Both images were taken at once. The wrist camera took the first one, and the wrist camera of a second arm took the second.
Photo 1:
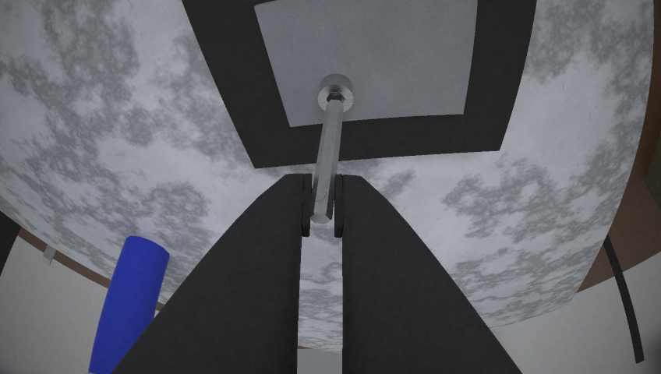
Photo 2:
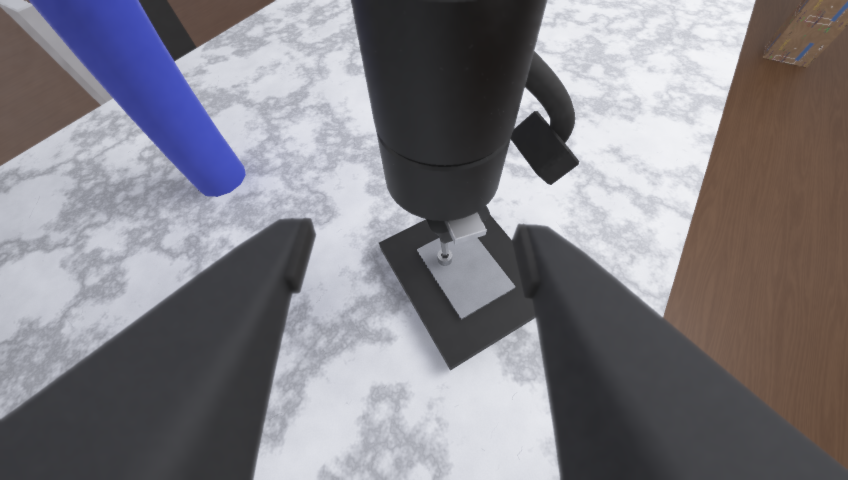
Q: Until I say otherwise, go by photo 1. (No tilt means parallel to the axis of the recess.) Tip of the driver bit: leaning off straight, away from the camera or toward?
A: Toward
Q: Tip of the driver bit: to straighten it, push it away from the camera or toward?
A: Away
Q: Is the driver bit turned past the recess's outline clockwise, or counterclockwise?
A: clockwise
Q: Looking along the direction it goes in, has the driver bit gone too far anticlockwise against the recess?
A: No
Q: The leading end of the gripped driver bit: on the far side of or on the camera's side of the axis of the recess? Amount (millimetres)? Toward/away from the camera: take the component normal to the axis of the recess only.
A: 0.6 mm to the camera's side
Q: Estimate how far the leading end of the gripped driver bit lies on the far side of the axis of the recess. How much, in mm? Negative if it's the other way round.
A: -0.6
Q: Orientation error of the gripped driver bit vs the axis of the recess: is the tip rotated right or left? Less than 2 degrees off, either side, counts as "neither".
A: Right
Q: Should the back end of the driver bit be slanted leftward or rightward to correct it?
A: It should be slanted rightward.
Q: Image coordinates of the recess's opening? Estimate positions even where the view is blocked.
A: [335, 99]
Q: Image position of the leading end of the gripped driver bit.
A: [335, 105]
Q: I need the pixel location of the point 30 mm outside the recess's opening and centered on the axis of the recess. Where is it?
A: [333, 157]
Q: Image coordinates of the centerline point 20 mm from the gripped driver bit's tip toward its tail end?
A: [329, 145]
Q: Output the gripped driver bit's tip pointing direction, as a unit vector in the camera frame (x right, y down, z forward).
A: [0.09, -0.81, 0.58]
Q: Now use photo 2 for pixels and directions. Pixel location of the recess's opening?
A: [444, 255]
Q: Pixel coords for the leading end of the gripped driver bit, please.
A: [445, 252]
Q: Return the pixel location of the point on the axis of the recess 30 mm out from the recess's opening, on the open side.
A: [444, 236]
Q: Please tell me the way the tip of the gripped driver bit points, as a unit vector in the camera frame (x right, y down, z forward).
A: [0.14, 0.56, 0.82]
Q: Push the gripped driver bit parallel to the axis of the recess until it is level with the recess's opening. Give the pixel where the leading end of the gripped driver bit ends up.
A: [445, 254]
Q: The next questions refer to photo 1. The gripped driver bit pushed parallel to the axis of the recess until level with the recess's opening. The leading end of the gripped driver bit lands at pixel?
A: [335, 98]
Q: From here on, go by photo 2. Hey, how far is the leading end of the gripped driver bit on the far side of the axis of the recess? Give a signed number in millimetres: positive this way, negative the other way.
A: 0.3
